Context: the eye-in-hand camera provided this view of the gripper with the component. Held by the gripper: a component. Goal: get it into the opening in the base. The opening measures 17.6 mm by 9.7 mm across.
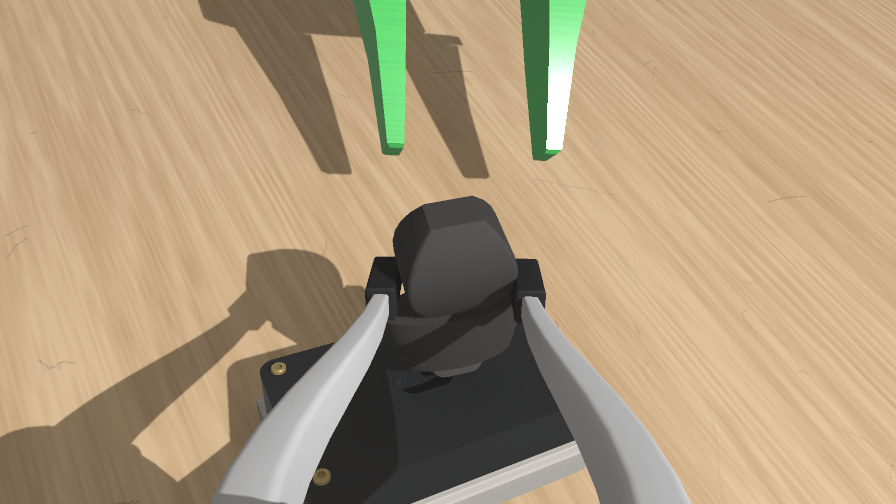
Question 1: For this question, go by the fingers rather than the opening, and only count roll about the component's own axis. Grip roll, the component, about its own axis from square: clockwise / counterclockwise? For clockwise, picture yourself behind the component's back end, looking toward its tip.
Counterclockwise
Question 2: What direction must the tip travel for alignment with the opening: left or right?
Left
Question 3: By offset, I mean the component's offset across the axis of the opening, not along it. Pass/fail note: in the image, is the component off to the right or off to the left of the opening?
Off to the right
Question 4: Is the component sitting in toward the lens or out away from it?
out
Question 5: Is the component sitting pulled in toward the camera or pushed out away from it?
Pushed out away from the camera, 3.9 mm.
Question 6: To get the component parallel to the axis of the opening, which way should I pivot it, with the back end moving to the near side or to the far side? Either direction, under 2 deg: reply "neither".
Far side
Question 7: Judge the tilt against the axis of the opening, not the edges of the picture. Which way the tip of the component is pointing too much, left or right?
It points too much to the right.
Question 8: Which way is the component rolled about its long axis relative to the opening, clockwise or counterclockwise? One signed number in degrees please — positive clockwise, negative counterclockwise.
12
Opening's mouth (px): (426, 378)
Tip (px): (456, 364)
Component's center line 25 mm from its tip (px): (455, 311)
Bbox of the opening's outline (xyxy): [397, 363, 454, 393]
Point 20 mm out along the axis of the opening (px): (426, 324)
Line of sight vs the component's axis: 35 deg
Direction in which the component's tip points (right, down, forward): [0.02, 0.71, 0.71]
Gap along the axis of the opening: 2.1 mm
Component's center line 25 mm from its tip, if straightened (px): (459, 297)
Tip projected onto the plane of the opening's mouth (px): (456, 369)
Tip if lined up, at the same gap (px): (426, 372)
